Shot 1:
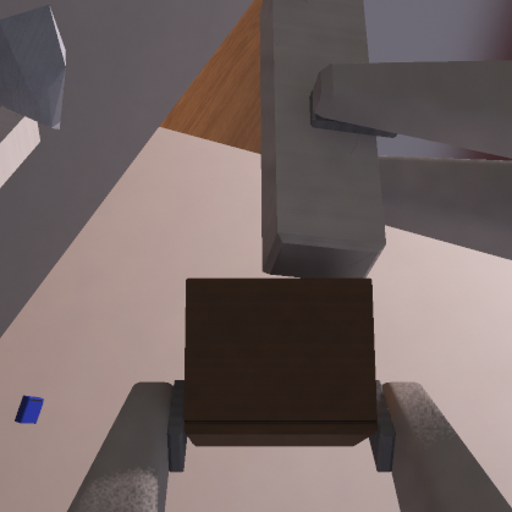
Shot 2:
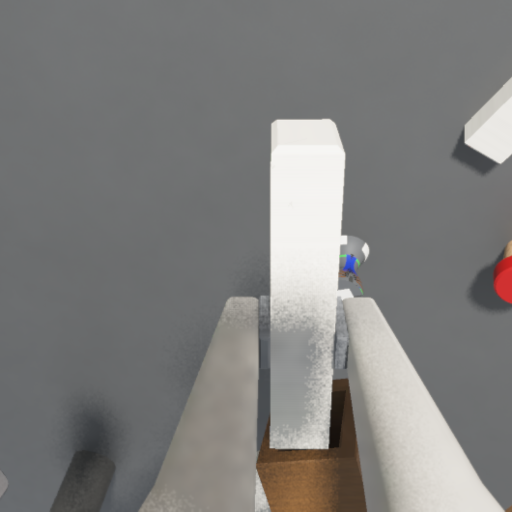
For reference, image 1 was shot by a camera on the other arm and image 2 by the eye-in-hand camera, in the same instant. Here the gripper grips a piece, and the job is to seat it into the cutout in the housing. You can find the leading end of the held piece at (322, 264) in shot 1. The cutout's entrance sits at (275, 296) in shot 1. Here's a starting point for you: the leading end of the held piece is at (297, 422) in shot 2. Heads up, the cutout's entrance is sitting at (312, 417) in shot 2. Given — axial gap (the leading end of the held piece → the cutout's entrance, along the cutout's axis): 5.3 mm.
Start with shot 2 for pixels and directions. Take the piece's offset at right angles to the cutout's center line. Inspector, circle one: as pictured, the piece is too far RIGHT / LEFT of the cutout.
Left
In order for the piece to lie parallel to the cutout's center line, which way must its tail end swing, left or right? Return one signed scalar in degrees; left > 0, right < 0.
14
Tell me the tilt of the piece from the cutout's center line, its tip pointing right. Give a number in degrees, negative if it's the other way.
-14
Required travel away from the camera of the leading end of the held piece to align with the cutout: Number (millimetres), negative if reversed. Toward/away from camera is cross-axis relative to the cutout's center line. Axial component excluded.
7.2
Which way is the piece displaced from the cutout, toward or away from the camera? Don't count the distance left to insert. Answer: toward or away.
toward
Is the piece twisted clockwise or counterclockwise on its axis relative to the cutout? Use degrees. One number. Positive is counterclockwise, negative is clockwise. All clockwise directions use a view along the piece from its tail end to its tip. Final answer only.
10
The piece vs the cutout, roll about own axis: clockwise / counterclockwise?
counterclockwise
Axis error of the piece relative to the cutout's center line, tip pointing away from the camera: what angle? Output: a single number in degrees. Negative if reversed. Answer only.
5
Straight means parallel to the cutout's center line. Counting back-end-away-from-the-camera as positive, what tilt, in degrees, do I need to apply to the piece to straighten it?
5 degrees
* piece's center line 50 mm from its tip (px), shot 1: (312, 51)
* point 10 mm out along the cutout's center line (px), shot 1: (275, 240)
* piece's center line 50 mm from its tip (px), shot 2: (303, 219)
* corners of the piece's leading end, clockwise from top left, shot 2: (275, 398), (317, 399), (322, 448), (275, 448)
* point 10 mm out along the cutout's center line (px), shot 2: (302, 383)
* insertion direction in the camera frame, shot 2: [0.26, 0.89, 0.38]
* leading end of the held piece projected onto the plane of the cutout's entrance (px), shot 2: (303, 441)
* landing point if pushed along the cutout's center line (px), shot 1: (323, 294)
